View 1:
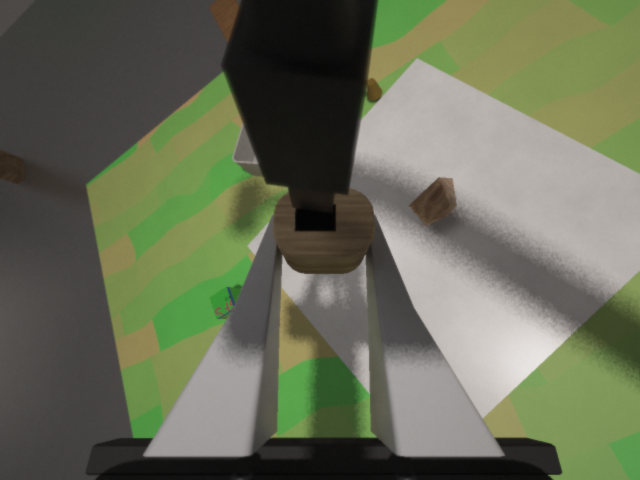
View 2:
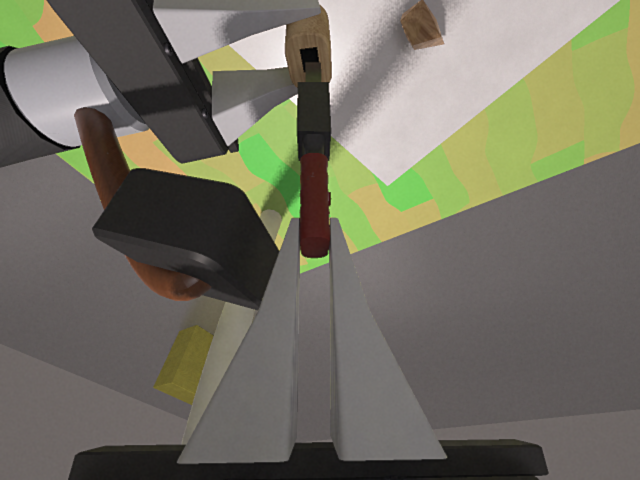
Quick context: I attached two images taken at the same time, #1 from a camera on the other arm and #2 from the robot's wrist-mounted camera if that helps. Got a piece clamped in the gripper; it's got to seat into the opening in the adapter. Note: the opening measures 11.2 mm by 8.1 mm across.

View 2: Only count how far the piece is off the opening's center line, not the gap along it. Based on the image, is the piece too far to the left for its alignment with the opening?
No
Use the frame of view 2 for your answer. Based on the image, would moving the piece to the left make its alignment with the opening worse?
No
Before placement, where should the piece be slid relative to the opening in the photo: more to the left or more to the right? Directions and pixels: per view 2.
It should be slid more to the left.
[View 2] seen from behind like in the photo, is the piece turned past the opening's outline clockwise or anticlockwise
clockwise
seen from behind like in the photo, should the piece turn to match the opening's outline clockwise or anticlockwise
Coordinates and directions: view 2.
anticlockwise
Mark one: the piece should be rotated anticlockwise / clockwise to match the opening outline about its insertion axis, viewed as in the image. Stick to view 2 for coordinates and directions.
anticlockwise
